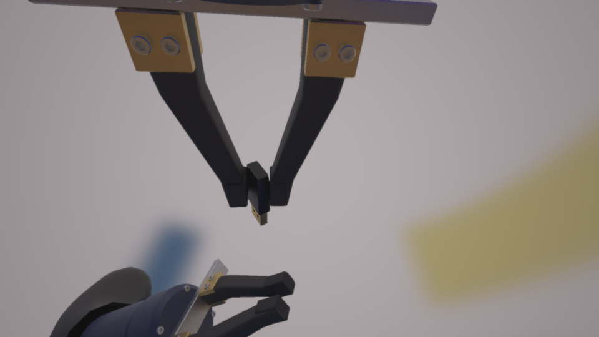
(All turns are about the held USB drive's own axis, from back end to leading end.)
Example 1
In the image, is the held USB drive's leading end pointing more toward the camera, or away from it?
away
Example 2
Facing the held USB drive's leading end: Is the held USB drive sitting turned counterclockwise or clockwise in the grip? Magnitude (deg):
28 degrees clockwise
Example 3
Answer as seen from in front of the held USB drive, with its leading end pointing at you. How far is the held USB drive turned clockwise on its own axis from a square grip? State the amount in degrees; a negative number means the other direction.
28
